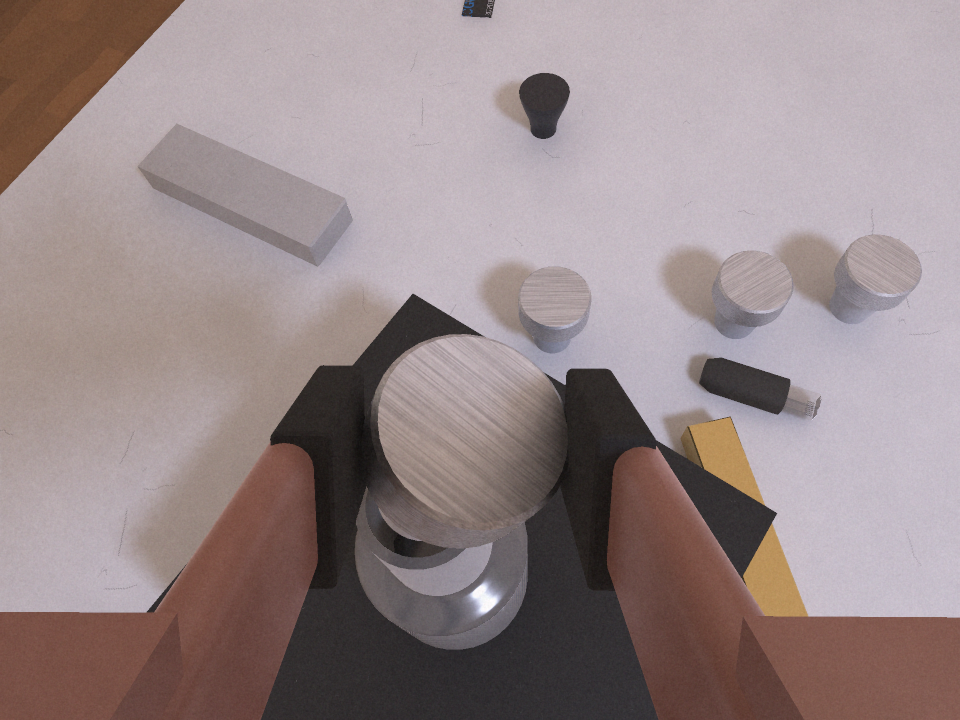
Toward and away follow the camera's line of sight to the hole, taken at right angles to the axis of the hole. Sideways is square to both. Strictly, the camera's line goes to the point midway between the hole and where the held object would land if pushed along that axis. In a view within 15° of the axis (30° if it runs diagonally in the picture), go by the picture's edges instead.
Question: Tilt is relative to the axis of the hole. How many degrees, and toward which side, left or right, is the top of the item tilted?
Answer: 18 degrees, right
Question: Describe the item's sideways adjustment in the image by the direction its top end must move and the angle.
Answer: Left, 18°
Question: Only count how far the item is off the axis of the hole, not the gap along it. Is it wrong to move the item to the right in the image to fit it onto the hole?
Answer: Yes
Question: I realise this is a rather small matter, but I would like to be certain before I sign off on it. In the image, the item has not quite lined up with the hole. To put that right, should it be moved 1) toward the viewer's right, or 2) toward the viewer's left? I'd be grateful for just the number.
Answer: 2
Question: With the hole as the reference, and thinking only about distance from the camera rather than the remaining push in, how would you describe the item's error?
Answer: Closer to the camera than the target
